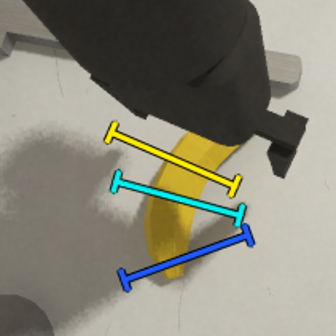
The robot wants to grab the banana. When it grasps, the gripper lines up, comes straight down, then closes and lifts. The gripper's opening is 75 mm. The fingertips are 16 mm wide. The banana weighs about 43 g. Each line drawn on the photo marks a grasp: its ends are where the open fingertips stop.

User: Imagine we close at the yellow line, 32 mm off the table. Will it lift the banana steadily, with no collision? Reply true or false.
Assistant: false
